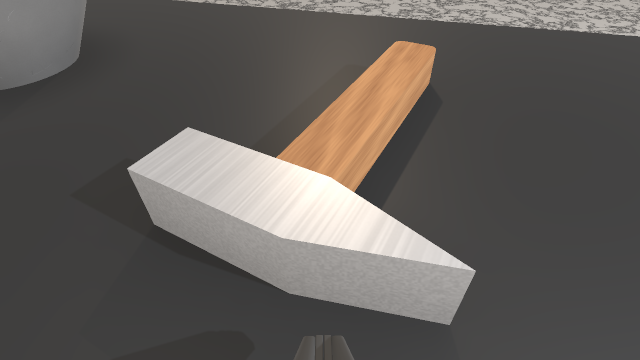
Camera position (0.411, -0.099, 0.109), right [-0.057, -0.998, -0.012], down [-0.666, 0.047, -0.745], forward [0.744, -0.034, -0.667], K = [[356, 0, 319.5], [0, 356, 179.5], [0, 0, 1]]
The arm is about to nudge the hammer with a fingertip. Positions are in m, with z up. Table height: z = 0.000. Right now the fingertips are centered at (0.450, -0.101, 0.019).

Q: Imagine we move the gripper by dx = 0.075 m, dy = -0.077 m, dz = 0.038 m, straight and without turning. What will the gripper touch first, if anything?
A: The hammer

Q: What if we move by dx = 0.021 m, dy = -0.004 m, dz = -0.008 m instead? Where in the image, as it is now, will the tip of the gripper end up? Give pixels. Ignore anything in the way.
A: (332, 284)

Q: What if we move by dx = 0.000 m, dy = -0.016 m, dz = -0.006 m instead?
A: (385, 349)
